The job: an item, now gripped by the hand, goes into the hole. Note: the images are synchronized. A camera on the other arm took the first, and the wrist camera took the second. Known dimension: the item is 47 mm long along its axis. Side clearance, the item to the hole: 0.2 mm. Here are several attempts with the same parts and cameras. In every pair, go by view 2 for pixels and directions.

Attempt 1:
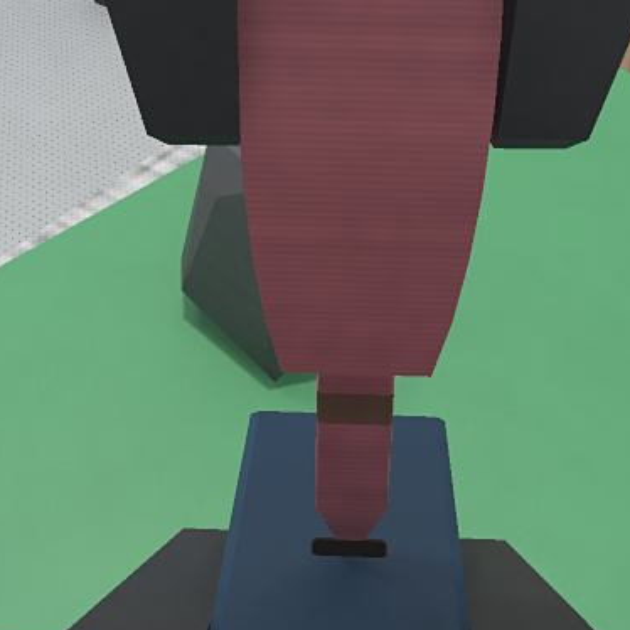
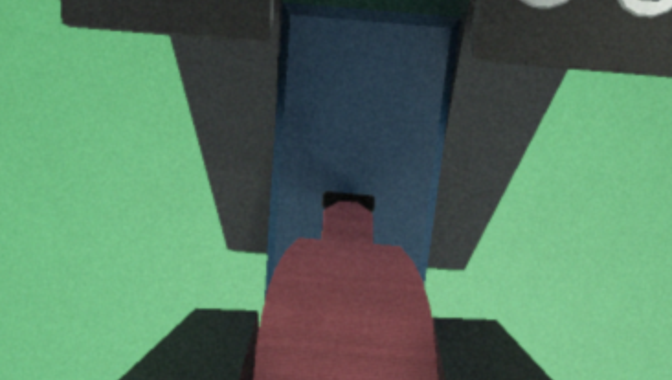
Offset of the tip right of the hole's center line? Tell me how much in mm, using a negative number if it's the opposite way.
0

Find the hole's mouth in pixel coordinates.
[348, 202]

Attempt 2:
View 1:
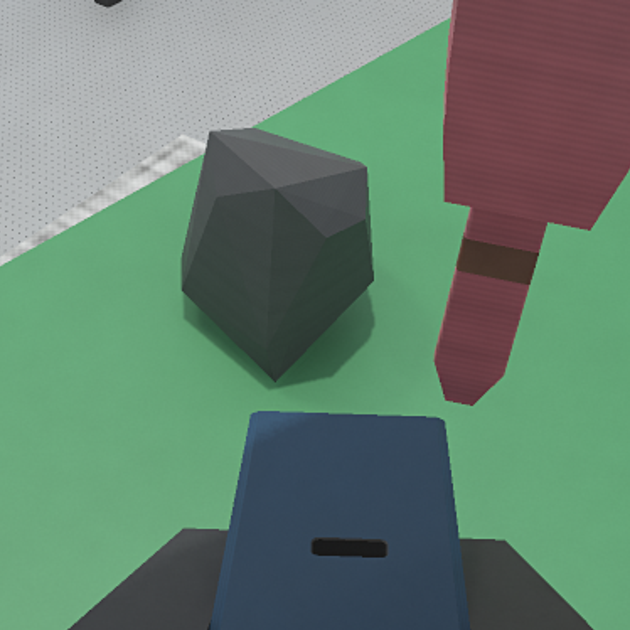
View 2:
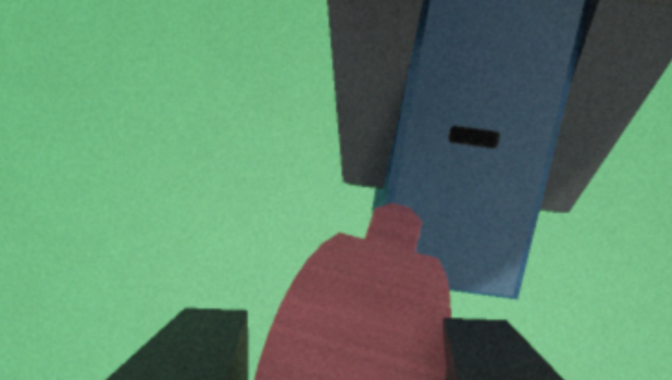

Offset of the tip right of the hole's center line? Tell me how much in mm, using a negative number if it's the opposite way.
-8

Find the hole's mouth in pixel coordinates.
[474, 137]

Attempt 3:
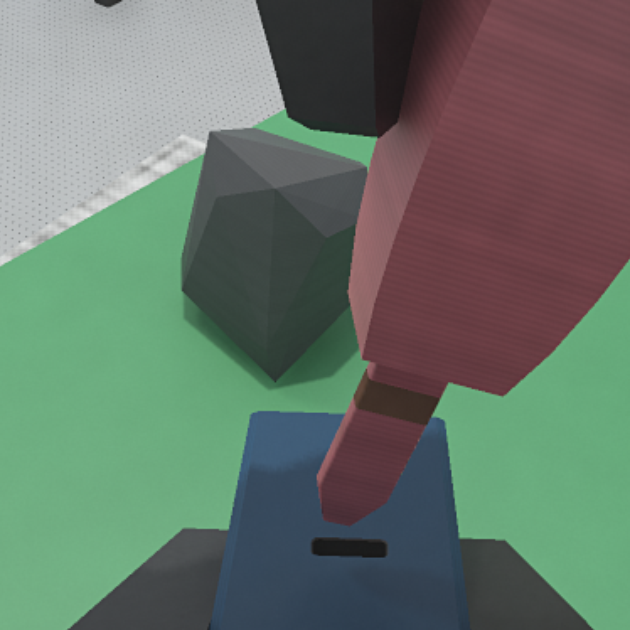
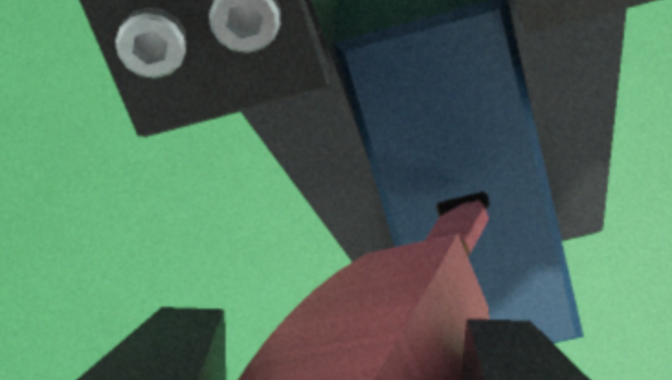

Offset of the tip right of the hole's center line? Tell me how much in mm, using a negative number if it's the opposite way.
1

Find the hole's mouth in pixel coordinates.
[462, 205]
